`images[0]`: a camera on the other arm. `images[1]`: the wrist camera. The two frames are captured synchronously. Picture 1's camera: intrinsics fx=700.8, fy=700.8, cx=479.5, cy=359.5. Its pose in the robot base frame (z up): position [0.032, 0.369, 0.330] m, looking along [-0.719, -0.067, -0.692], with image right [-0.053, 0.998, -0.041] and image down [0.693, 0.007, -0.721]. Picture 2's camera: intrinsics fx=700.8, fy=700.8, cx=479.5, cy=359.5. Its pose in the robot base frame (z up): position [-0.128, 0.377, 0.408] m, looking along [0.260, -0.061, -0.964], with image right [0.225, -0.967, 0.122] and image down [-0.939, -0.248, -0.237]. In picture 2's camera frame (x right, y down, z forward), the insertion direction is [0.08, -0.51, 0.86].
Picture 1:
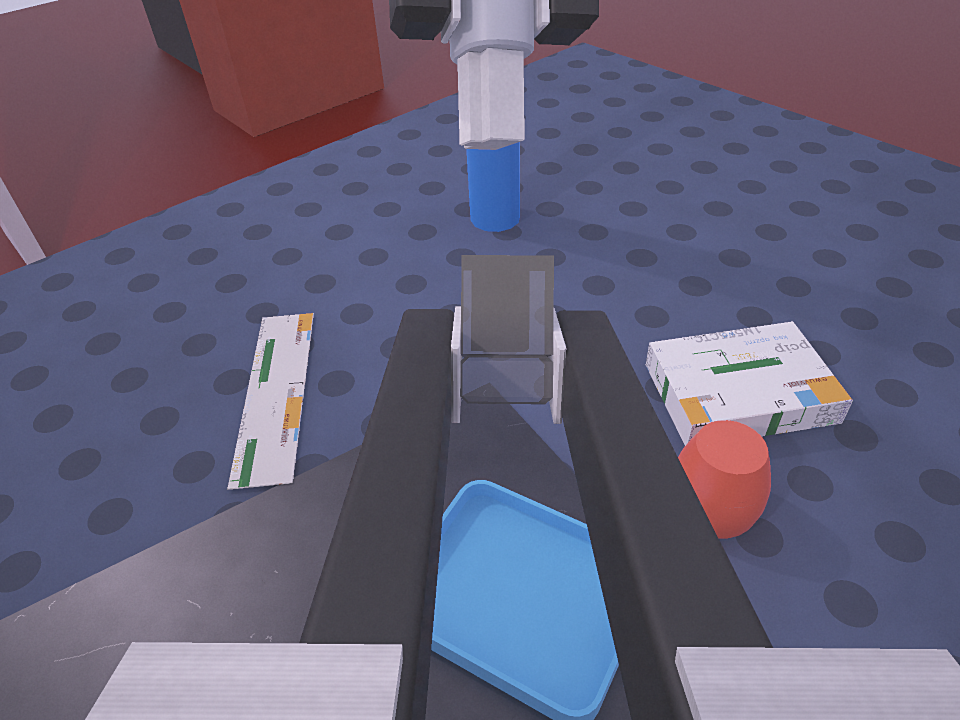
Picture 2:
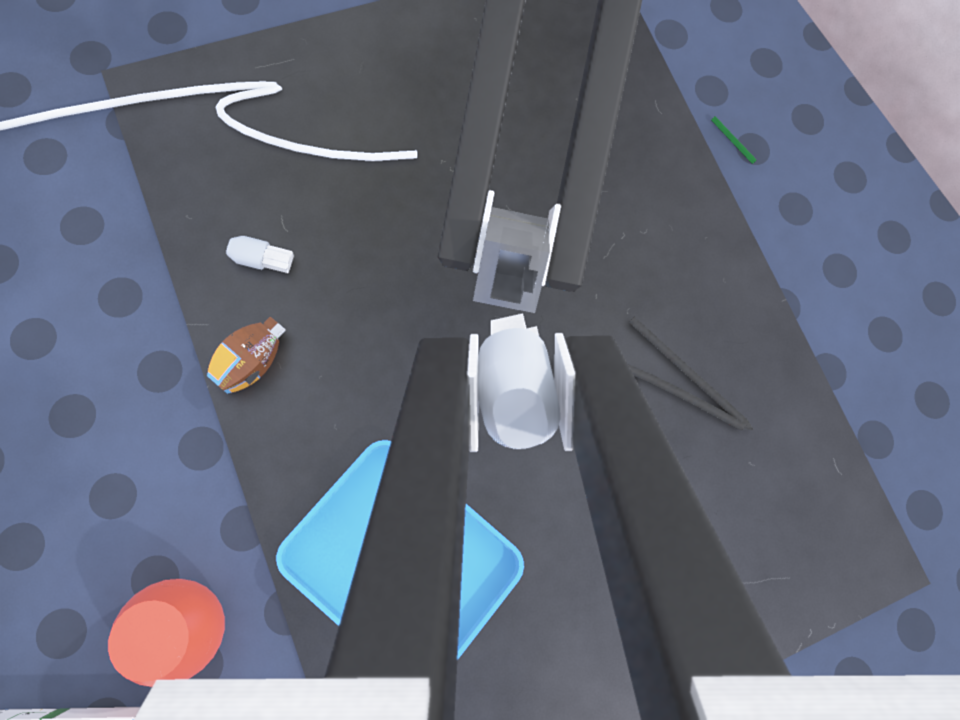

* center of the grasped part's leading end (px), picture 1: (493, 144)
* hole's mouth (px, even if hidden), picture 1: (505, 263)
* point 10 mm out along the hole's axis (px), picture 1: (506, 205)
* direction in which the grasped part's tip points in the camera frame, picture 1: [0.02, 0.99, 0.15]
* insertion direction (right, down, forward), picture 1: [-0.01, 1.00, -0.03]
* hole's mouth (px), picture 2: (510, 277)
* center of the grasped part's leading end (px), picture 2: (512, 343)
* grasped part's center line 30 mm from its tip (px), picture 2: (518, 402)
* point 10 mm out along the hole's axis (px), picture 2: (508, 296)
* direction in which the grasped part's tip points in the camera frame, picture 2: [0.01, -0.35, 0.94]
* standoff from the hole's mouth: 2.2 cm
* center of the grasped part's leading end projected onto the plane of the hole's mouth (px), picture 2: (516, 296)
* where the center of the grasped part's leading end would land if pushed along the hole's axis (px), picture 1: (492, 267)

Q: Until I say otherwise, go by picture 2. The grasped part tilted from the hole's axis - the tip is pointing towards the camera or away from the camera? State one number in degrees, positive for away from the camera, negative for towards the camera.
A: 10

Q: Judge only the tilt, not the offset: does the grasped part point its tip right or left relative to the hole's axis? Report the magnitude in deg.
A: left, 3°

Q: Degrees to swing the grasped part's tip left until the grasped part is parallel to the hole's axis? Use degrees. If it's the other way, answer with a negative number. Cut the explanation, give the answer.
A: -3

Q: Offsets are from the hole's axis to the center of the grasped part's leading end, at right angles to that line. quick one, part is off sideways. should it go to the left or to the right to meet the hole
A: to the left

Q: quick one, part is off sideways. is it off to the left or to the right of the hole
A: to the right

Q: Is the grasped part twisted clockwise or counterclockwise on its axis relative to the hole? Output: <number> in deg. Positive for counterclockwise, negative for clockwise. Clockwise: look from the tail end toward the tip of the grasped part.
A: 24

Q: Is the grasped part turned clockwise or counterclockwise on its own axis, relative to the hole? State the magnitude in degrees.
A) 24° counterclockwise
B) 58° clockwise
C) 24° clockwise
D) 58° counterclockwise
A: A

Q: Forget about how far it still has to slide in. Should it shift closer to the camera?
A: Yes

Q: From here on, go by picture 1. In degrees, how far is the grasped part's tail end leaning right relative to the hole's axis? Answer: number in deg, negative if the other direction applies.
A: -2
